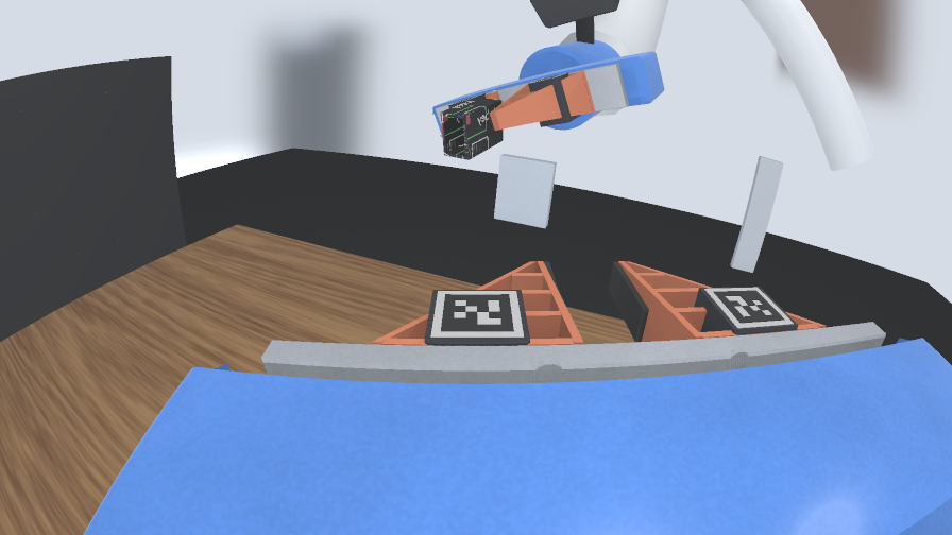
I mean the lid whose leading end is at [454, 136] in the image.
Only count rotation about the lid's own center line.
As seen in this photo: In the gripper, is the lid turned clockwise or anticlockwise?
Clockwise
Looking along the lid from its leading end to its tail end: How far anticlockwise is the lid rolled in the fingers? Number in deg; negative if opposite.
-18
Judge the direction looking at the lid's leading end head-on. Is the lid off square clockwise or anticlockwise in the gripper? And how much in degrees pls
Clockwise, 18°
